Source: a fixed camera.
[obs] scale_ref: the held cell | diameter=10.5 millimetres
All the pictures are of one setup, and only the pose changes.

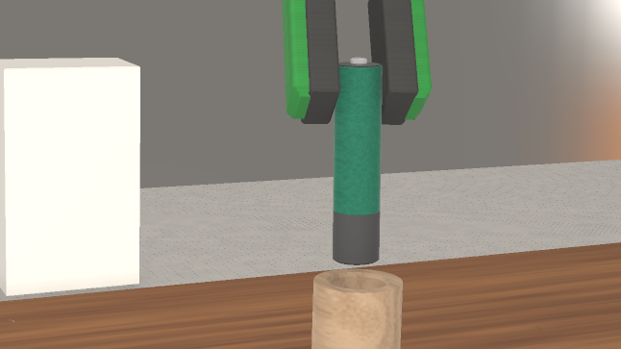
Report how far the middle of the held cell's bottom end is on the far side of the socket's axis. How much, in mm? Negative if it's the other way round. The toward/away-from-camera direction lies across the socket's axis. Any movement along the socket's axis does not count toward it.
6
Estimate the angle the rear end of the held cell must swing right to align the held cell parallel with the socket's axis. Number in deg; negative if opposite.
1
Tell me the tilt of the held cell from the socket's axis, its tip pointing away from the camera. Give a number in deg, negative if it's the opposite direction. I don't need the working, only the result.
0
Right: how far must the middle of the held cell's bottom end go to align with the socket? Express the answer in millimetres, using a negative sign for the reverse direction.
1

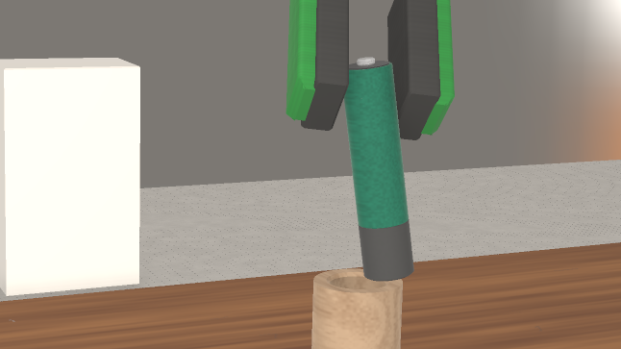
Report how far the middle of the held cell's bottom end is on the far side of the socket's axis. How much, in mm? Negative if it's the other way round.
-16
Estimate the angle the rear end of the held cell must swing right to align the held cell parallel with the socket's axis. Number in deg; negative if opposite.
8
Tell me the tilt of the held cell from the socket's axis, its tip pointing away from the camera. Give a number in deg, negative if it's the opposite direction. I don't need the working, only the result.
2
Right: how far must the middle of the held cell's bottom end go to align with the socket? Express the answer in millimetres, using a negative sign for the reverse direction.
-7

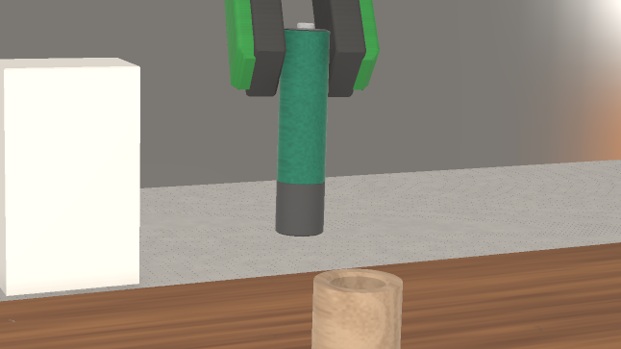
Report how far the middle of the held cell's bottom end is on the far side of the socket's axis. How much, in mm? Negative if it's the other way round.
-1
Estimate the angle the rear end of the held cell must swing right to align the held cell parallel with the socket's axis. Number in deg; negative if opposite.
0
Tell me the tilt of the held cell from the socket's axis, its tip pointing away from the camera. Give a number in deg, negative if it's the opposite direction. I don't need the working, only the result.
-3
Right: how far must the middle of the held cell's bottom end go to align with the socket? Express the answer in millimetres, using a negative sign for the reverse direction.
13

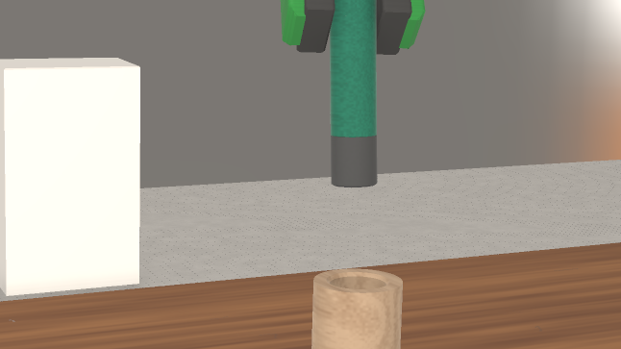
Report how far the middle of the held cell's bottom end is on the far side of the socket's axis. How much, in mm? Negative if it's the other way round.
12
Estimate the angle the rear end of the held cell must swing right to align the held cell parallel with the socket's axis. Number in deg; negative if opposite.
2
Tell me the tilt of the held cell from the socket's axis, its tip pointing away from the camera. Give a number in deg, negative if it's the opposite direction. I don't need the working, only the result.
-4
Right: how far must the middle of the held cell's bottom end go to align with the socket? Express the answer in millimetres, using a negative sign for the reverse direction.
2

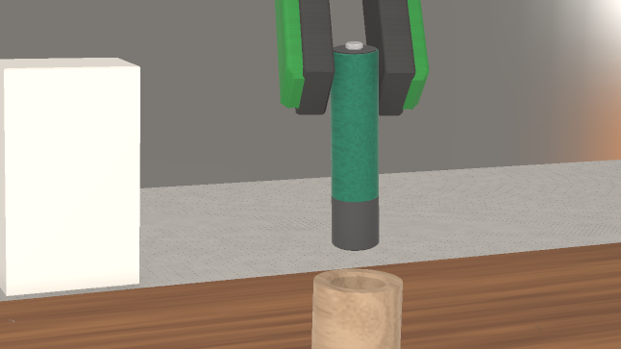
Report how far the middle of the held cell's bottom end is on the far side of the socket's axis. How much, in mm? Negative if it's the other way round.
4
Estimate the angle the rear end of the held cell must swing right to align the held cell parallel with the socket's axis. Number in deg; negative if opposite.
2
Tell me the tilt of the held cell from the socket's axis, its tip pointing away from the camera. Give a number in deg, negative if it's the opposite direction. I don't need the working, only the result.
6
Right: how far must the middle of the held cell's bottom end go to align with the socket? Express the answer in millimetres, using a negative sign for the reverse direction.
1

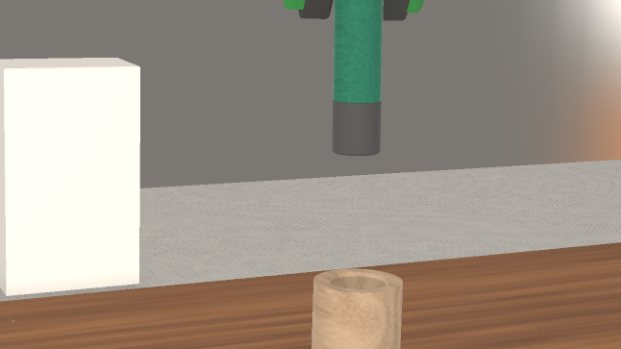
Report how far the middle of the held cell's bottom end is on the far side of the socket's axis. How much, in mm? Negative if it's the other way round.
-1
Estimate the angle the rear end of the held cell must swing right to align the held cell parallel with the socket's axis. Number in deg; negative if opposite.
1
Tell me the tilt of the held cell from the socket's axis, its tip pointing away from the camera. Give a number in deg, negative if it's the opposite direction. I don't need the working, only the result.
-2
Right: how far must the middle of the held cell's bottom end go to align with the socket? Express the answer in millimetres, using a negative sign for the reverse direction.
1

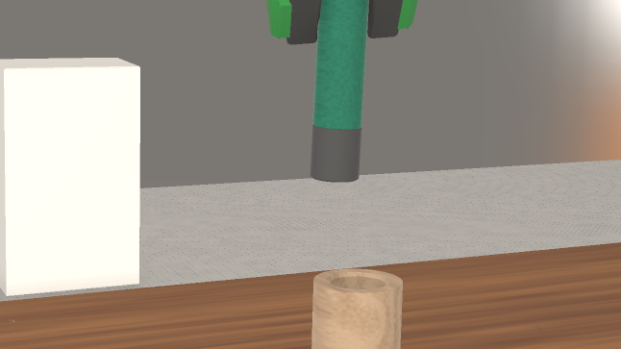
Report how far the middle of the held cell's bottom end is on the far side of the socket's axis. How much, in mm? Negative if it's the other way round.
-4
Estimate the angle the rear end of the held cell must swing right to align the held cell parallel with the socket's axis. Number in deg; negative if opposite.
-1
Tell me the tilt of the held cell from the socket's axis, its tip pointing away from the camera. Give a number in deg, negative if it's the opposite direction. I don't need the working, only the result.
-1
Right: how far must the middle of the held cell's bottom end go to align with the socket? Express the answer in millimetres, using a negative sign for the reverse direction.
6

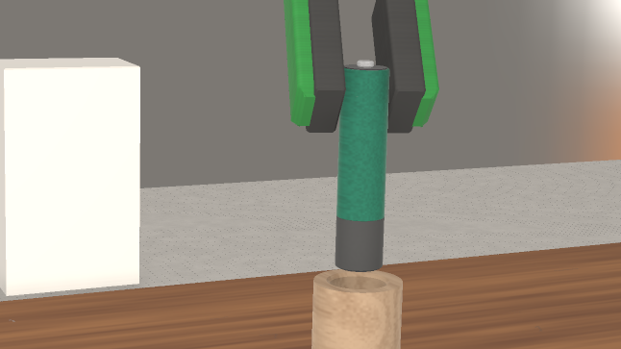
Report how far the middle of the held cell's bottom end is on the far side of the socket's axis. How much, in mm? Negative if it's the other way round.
0
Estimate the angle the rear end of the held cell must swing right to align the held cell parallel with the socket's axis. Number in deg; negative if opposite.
0
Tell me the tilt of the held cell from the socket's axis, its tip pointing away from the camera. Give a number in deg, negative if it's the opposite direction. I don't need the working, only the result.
0
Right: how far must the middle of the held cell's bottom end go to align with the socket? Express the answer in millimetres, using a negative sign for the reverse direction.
0
